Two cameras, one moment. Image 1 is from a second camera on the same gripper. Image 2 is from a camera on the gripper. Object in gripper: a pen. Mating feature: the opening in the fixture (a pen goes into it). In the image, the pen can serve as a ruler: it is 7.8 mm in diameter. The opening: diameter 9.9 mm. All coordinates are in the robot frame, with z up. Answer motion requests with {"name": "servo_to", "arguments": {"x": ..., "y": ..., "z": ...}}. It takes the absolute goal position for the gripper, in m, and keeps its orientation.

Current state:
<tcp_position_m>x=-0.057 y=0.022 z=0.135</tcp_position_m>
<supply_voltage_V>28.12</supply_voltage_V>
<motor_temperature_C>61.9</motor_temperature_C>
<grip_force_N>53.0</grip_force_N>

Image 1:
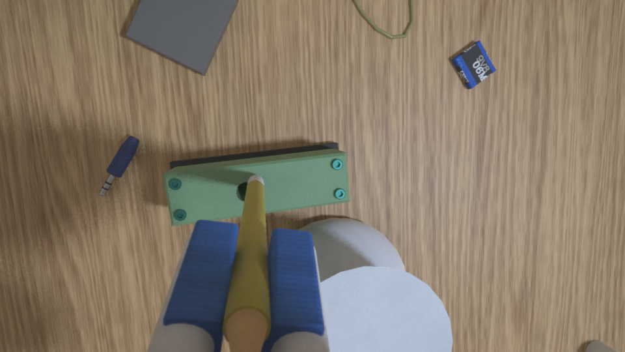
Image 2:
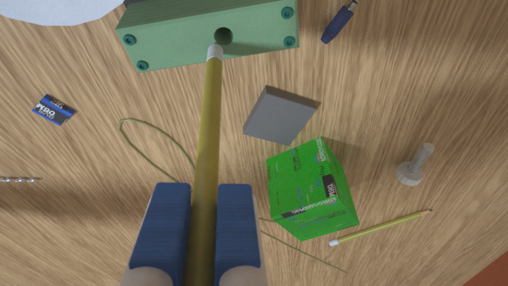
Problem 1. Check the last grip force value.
53.0 N

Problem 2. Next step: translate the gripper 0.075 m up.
{"name": "servo_to", "arguments": {"x": -0.057, "y": 0.022, "z": 0.210}}
